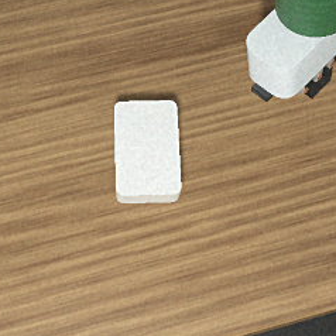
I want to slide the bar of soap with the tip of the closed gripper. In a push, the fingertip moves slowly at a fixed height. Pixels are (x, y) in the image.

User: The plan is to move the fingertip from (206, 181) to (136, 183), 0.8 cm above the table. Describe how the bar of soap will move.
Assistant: It slides, and turns clockwise by about 50° (seen from above).
